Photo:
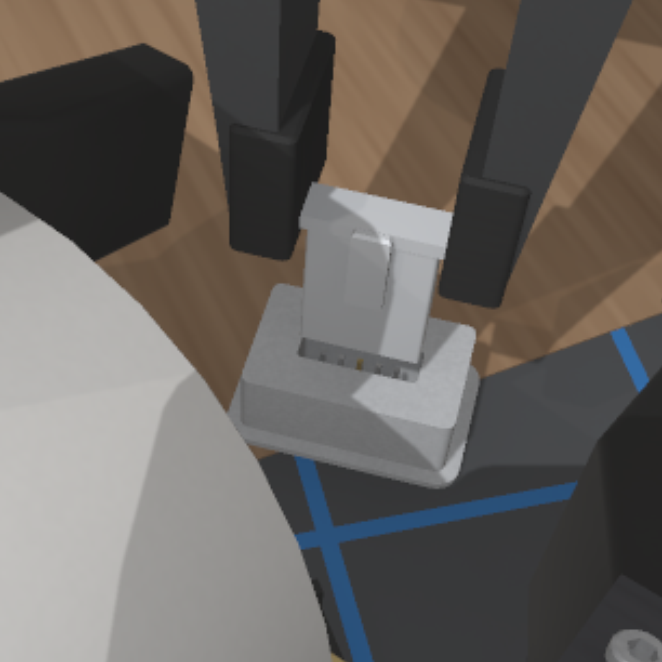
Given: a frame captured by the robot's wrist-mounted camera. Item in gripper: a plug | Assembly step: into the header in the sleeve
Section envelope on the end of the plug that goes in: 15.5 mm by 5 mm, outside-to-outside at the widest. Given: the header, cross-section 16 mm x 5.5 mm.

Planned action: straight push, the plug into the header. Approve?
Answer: Yes. It's lined up and straight, so push it straight in.

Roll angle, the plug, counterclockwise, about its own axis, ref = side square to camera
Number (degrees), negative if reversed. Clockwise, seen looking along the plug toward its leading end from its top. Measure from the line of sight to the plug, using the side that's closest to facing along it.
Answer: -7.2

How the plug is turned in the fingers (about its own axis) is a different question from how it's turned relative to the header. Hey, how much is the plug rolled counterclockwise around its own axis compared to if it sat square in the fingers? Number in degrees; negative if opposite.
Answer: 0.0

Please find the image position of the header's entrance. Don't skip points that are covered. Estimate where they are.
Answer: x=361, y=353

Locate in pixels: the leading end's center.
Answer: x=362, y=336

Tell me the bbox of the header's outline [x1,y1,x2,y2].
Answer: [296, 324, 425, 383]

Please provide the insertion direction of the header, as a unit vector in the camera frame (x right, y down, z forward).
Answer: [-0.05, 0.55, 0.84]

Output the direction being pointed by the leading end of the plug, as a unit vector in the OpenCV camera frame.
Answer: [-0.05, 0.55, 0.84]

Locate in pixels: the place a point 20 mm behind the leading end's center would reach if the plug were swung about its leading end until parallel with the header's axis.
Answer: x=377, y=225

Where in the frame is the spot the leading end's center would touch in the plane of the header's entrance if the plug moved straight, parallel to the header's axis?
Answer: x=360, y=353
